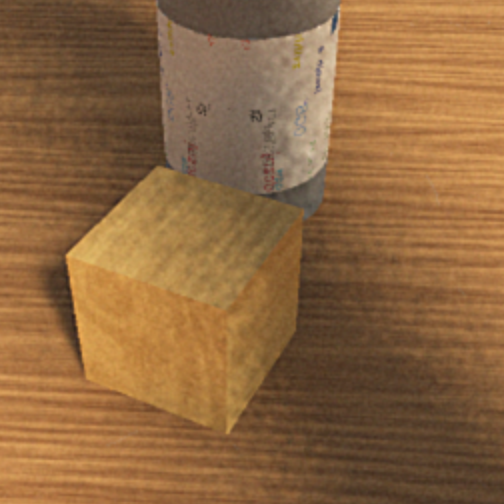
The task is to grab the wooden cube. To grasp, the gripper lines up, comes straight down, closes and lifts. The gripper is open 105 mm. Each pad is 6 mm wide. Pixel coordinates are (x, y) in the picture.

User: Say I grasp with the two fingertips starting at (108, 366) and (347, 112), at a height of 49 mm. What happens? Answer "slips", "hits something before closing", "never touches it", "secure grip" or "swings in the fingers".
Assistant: never touches it
